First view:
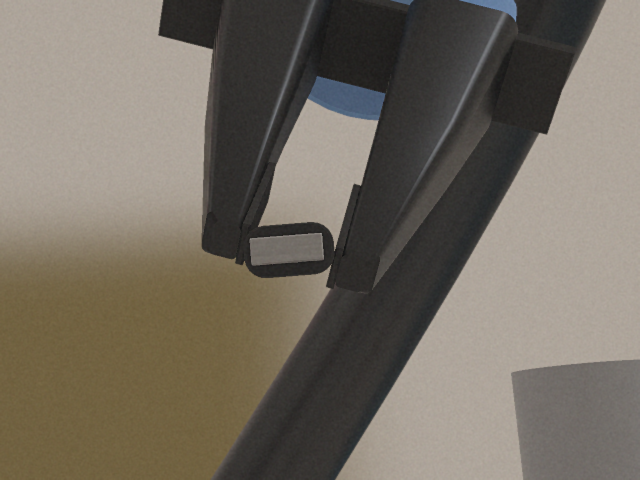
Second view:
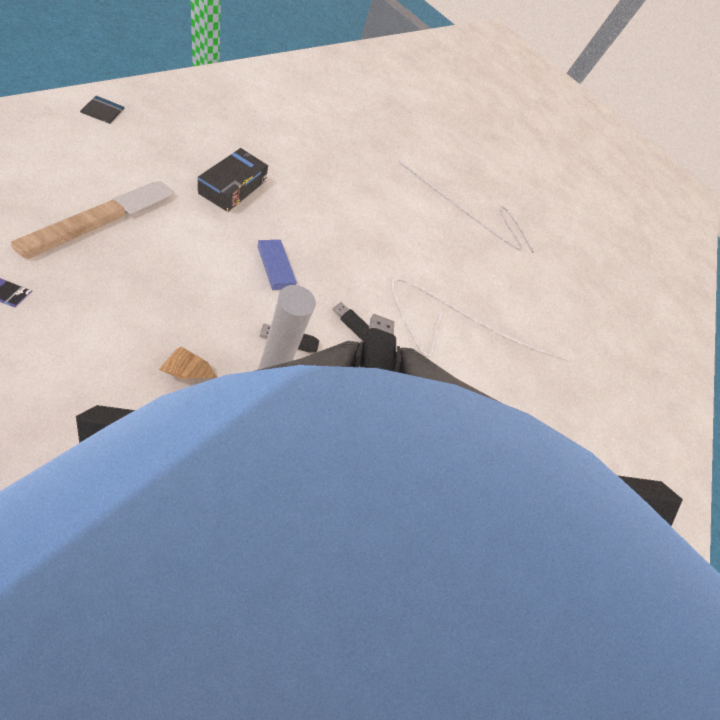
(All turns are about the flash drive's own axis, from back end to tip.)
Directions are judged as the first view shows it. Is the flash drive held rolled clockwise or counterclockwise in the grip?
Counterclockwise
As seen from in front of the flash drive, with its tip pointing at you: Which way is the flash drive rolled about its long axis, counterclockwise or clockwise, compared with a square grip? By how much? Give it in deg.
19° counterclockwise
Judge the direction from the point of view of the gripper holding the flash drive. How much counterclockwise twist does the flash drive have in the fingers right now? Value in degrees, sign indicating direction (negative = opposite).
-19
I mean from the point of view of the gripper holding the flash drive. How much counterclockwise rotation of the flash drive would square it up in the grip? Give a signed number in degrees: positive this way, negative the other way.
19
